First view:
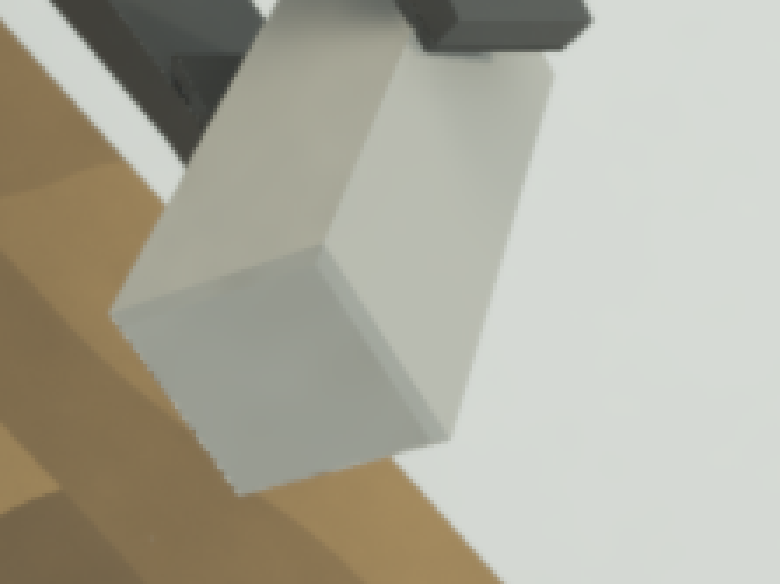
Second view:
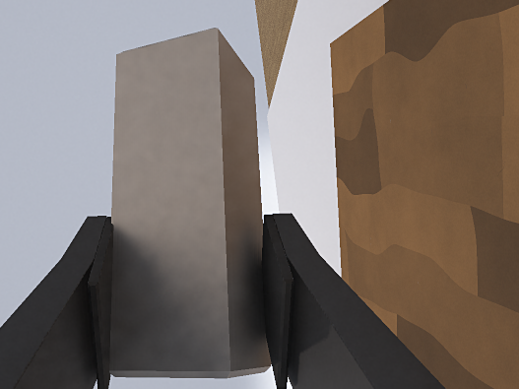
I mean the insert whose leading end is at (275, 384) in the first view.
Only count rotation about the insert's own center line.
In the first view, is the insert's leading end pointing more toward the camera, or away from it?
toward
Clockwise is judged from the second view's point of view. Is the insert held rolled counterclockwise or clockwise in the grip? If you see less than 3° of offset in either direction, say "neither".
counterclockwise
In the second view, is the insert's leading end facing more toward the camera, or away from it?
away
